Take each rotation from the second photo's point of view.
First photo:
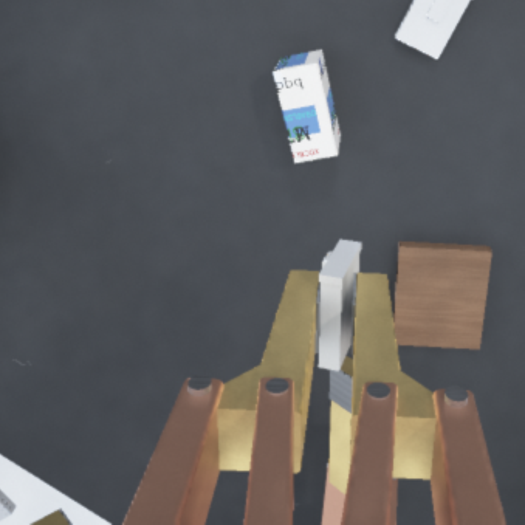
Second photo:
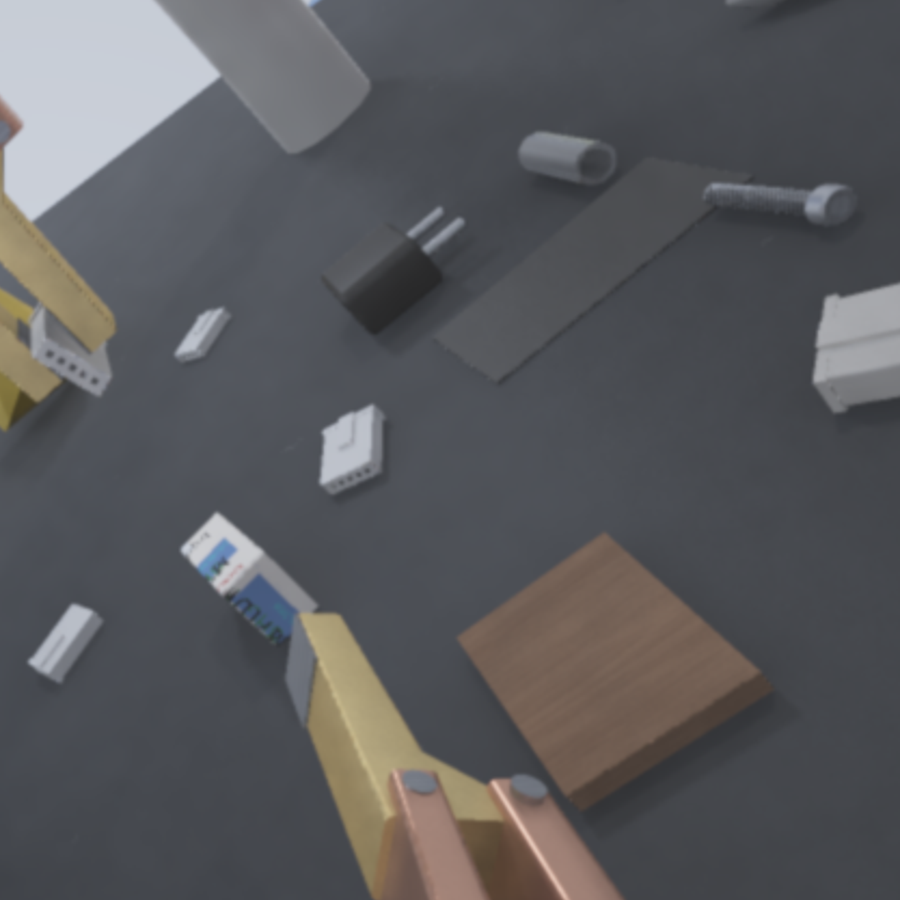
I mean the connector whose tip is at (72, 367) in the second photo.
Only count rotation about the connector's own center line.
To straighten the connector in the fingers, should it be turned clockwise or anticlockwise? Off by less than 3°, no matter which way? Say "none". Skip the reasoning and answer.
Clockwise
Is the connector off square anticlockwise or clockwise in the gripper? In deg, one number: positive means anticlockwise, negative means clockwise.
13
